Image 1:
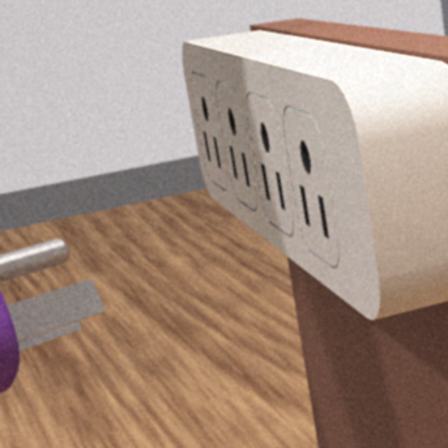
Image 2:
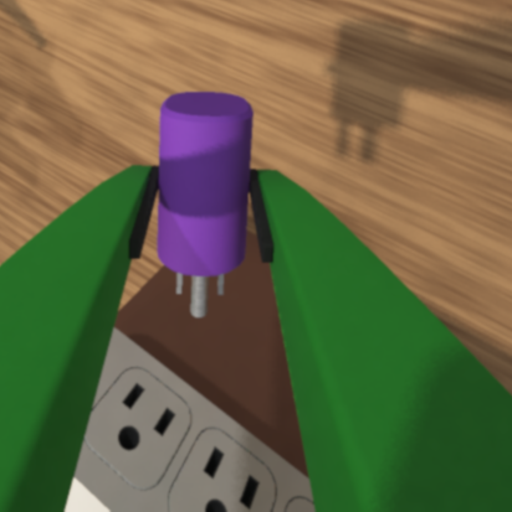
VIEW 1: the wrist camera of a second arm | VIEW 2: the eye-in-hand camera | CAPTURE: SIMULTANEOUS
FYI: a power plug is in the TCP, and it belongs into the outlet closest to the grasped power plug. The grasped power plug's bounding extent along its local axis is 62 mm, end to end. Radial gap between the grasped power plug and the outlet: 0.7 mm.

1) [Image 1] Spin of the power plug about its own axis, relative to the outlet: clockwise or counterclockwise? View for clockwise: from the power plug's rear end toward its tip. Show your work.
Across its tip, its midline runs from (59, 238) to (93, 320)
Matched to the outlet, that would run from (66, 236) to (85, 321)
So it's rolled about 25° counterclockwise
So: Counterclockwise

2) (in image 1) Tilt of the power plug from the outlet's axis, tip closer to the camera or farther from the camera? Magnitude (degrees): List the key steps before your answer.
If it were straight, the power plug would be seen about 87° from end-on
It's seen about 68° from end-on
Its rear end leans 87 - 68 = 19° closer to the camera, so its tip points farther from the camera
So: Farther, 19°

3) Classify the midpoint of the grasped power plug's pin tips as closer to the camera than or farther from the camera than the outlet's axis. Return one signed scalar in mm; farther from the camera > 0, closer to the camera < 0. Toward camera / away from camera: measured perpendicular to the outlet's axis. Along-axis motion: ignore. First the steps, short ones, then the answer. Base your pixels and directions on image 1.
Image 1: tip at (76, 279), outlet at (310, 186)
Image 2: tip at (199, 299), outlet at (140, 421)
Let g be the gap along the axis, d the offset away from image 1's camera, and s the offset downward in image 1
s ≈ 8.2 mm
In image 1 it looks 44.9 mm out along the axis: 0.97 g + 0.25 d = 44.9
In image 2 it looks 2.1 mm across the axis (right is positive): 1.0 d - 0.03 s = 2.1
Solving: g = 45.7 mm, d = 2.3 mm
So: +2.3

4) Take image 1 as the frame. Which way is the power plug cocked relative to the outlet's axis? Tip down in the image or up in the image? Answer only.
Up
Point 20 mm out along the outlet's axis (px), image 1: (208, 206)
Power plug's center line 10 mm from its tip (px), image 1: (22, 296)
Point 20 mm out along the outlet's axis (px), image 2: (158, 378)
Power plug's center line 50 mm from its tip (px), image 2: (205, 142)
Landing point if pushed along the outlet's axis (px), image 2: (155, 401)
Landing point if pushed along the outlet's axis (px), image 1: (315, 227)

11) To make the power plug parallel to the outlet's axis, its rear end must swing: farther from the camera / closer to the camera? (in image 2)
Closer

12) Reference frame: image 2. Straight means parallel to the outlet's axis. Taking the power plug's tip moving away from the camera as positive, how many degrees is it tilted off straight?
-4°

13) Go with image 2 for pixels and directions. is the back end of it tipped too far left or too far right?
left
